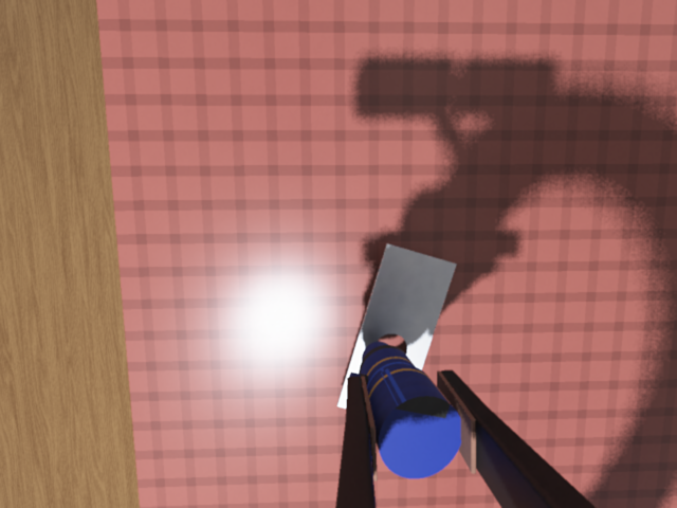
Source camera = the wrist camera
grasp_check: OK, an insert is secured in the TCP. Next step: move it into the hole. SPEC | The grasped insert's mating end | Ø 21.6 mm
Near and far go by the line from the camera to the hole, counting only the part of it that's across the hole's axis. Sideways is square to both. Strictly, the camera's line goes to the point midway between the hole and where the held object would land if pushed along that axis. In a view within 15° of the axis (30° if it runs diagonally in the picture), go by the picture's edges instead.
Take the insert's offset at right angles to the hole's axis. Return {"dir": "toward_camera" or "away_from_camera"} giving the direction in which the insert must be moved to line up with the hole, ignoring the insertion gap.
{"dir": "away_from_camera"}
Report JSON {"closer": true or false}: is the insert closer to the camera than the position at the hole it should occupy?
{"closer": true}
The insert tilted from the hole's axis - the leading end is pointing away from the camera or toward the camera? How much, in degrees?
2° toward
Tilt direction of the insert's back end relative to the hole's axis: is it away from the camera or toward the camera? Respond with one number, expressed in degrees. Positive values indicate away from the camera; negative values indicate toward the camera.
+2
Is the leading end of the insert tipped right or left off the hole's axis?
left
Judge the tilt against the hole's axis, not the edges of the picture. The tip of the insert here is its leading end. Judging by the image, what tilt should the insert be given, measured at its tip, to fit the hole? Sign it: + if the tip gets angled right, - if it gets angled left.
6°
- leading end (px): (377, 356)
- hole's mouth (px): (390, 349)
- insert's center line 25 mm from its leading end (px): (389, 379)
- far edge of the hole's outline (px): (396, 364)
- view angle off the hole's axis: 29°
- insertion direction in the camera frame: [-0.02, -0.09, 1.00]
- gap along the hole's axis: 10.0 mm
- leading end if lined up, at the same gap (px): (394, 357)
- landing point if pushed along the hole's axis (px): (374, 349)
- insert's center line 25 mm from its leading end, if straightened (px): (385, 379)
